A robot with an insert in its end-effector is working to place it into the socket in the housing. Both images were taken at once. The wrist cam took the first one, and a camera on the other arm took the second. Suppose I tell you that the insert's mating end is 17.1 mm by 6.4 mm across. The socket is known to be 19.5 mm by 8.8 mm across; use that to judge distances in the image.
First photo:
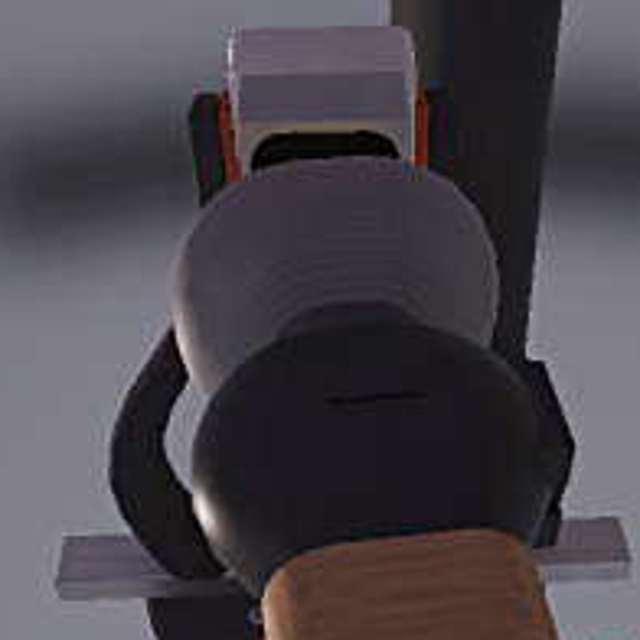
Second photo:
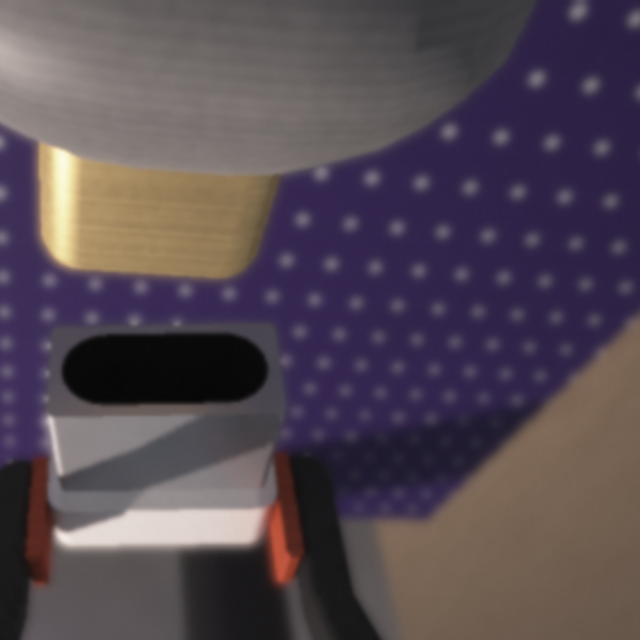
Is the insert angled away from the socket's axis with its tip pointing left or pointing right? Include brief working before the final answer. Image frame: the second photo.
Tip at (149,247)
10 mm back along its center line: (166,121)
If it were straight, that would be at (151,120)
The difference has a component of 15.7 px right
At about 15.04 px/mm, that's 15.7 / 15.04 = 1.0 mm
Its back end leans asin(1.0 / 10) = 6° that way, so its tip points left
=> Left
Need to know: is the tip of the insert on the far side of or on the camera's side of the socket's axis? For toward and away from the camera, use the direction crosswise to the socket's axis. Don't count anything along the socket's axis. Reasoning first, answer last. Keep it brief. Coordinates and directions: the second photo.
The second photo: tip at (149,247), socket at (164,367)
The first photo: tip at (315,210), socket at (326,168)
Let g be the gap along the axis, d the offset away from the second photo's camera, and s the offset to the right in the second photo
s ≈ -1.6 mm
In the second photo it looks 9.2 mm out along the axis: 0.67 g + 0.74 d + 0.01 s = 9.2
In the first photo it looks 4.4 mm out along the axis: 0.44 g - 0.9 d + 0.03 s = 4.4
Solving: g = 12.5 mm, d = 1.2 mm
=> Far side
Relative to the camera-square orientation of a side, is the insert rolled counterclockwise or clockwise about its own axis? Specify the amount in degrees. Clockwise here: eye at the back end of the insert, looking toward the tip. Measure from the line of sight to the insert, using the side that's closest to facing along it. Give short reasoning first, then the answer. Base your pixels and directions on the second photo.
Across its tip, its midline runs from (48,240) to (248,254)
Square to the camera, that would run from (49,232) to (249,262)
So it's rolled about 7° counterclockwise
=> 7 degrees counterclockwise
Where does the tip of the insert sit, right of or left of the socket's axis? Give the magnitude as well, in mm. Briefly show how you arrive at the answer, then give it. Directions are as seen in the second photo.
Tip at (149,247), socket at (164,367)
Gap along the axis ≈ 12.4 mm
Pushed straight in, it lands at (148,357)
Its miss has a component of 16.6 px left
Scale that way ≈ 10.58 px/mm
Offset = 16.6 / 10.58 = 1.6 mm
=> 1.6 mm left
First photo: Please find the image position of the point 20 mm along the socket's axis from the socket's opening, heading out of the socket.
(329,255)
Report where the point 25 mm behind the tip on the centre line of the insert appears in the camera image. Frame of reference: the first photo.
(342,334)
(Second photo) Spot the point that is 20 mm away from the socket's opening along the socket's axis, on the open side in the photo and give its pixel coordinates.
(173,166)
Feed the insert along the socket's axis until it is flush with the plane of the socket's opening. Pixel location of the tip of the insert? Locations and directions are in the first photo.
(313,157)
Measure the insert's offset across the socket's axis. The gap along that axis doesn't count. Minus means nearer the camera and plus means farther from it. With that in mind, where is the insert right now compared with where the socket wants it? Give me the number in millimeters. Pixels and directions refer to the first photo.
-1.3 mm
